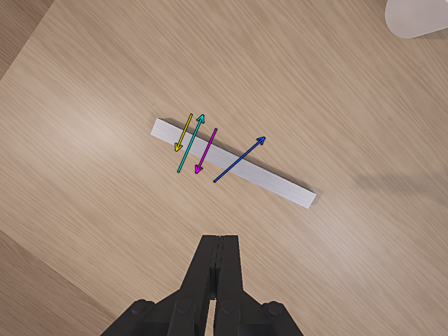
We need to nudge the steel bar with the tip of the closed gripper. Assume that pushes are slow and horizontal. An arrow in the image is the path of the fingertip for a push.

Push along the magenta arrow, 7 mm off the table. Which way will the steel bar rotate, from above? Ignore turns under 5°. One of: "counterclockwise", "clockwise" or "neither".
counterclockwise
